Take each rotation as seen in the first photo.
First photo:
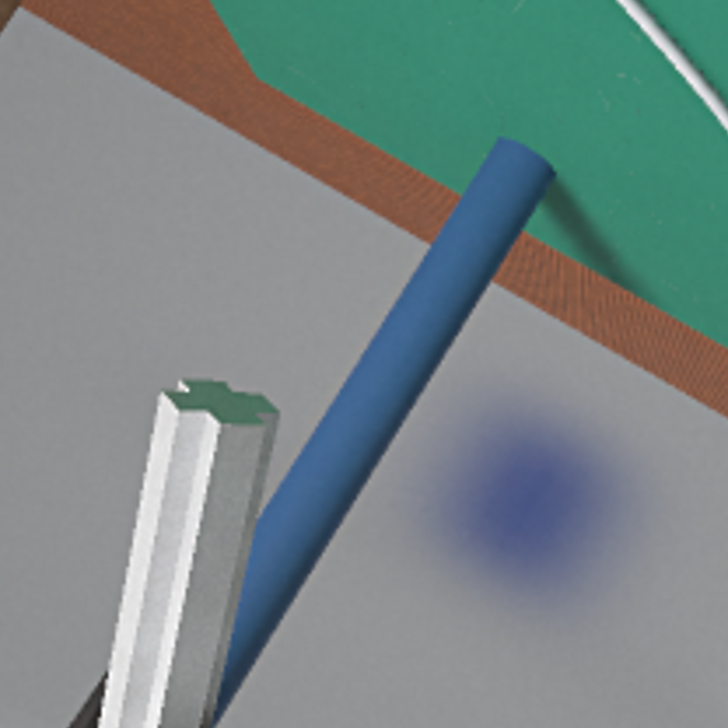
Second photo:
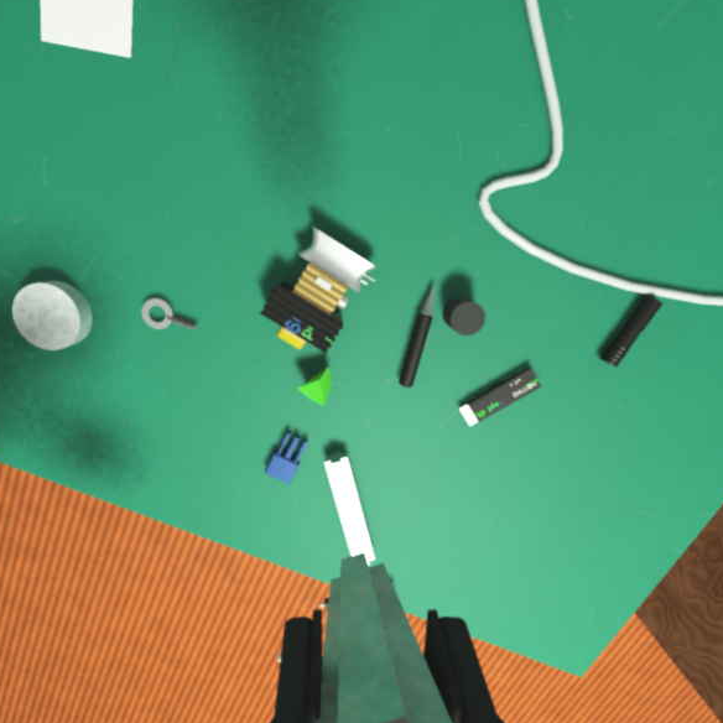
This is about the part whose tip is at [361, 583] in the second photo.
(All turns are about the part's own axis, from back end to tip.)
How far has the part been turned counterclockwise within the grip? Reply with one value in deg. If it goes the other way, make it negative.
-17
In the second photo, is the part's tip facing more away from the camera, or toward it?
Away
